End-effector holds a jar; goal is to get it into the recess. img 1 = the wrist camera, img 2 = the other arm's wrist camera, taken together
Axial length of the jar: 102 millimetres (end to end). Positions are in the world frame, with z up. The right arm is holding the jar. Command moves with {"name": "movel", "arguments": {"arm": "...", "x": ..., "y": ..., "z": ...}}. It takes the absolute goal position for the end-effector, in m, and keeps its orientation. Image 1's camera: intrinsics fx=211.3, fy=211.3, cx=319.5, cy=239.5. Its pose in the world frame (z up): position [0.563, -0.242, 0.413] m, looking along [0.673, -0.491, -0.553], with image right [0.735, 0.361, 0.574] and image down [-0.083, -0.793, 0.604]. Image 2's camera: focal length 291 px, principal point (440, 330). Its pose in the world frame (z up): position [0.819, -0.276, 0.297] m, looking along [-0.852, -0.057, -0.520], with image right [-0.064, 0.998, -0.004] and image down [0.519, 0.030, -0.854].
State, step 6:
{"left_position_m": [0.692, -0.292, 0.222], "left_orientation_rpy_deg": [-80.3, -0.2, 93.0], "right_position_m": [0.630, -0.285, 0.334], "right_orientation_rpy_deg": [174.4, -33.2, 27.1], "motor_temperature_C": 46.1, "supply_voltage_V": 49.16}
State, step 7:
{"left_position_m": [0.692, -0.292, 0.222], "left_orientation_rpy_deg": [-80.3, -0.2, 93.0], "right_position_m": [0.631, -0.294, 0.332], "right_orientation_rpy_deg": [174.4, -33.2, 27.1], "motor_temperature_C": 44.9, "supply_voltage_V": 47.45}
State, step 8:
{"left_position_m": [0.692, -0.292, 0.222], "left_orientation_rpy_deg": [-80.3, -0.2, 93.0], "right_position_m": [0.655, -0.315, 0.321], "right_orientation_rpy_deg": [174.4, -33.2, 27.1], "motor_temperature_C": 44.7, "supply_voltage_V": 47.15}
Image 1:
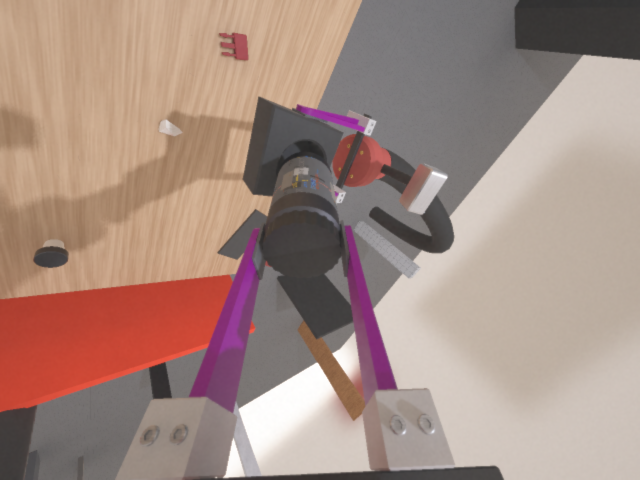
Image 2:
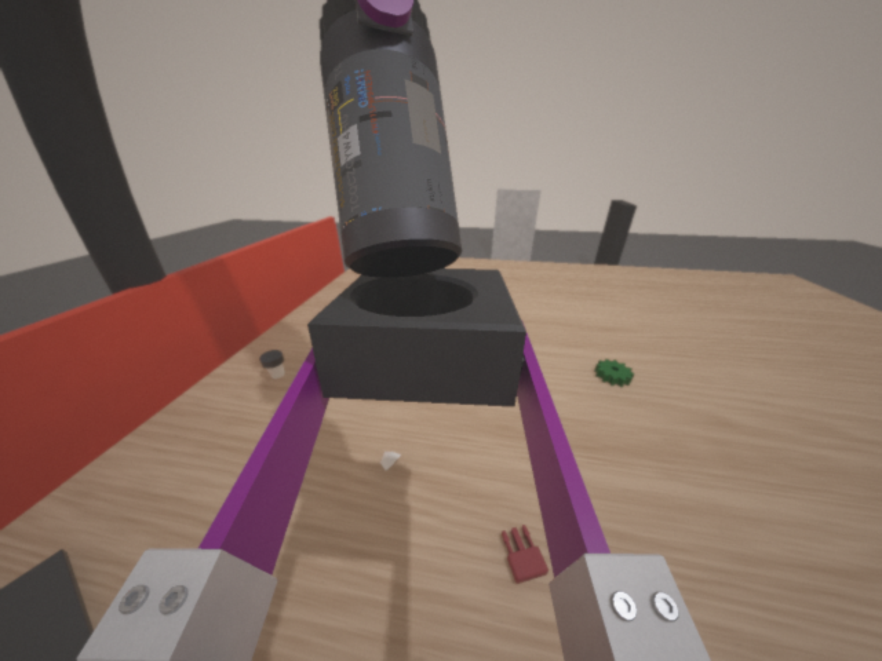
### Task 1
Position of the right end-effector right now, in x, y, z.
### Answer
[0.655, -0.315, 0.321]

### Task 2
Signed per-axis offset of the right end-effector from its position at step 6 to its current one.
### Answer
[0.025, -0.030, -0.013]

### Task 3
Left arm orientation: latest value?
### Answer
[-80.3, -0.2, 93.0]

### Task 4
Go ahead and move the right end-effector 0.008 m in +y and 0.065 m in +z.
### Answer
{"name": "movel", "arguments": {"arm": "right", "x": 0.655, "y": -0.307, "z": 0.386}}
